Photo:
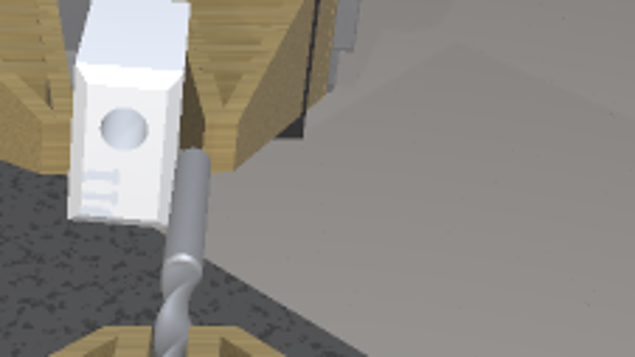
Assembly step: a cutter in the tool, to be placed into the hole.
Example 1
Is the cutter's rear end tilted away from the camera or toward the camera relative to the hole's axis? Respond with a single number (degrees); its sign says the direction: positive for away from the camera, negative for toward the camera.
1
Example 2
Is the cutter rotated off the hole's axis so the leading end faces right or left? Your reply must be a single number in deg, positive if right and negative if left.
1
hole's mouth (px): [124, 129]
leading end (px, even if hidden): [193, 162]
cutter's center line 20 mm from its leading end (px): [184, 247]
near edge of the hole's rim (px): [126, 107]
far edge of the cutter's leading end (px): [192, 174]
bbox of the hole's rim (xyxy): [100, 107, 147, 150]
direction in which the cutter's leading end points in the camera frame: [0.02, -0.43, 0.90]
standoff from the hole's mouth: 8.3 mm
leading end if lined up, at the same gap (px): [119, 158]
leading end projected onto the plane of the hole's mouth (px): [195, 132]
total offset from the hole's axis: 8.7 mm
